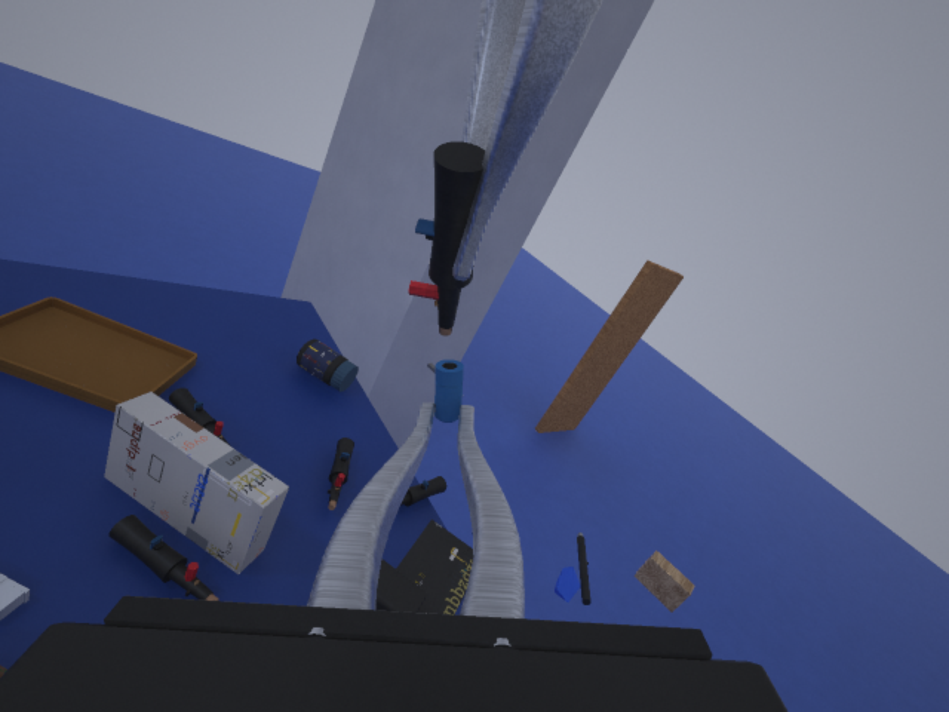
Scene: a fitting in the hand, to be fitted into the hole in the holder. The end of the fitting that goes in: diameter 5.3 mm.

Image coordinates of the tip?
[445, 331]

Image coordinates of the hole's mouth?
[449, 365]

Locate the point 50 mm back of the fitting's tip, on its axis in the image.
[454, 230]

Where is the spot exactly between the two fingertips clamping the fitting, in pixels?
[451, 262]

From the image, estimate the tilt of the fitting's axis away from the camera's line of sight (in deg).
40°

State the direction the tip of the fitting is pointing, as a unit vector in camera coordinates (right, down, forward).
[-0.11, 0.60, 0.79]

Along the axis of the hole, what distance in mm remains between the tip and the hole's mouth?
10.7 mm

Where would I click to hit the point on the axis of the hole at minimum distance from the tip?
[450, 341]

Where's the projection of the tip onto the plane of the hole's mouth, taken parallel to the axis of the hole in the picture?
[444, 355]

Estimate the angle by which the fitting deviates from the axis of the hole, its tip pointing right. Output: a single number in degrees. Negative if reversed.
-3

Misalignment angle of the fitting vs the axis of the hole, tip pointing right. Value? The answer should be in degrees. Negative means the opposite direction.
-3

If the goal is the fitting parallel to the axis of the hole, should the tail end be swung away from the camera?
Yes

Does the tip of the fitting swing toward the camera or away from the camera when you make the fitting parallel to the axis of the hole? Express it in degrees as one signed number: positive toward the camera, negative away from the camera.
27

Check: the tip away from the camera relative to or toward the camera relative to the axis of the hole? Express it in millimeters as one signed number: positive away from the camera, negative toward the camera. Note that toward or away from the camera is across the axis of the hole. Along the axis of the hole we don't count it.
9.3

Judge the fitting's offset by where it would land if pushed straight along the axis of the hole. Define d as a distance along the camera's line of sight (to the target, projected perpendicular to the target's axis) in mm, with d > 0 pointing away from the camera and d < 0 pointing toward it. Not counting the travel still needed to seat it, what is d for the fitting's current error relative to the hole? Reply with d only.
9.3
